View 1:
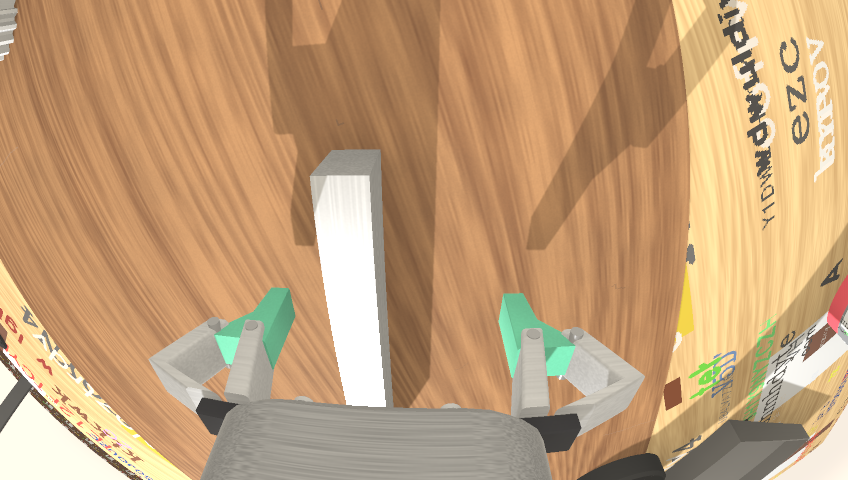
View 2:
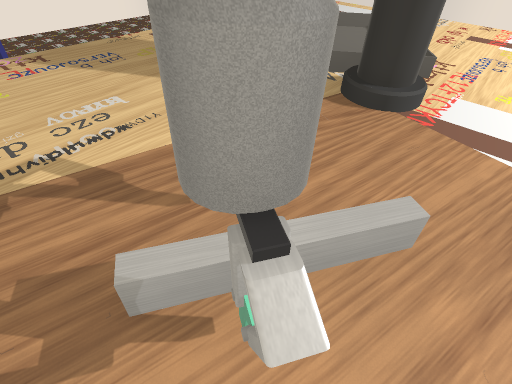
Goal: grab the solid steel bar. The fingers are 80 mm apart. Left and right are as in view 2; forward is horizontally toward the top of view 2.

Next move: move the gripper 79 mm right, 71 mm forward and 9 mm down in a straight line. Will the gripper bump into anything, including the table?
Yes.
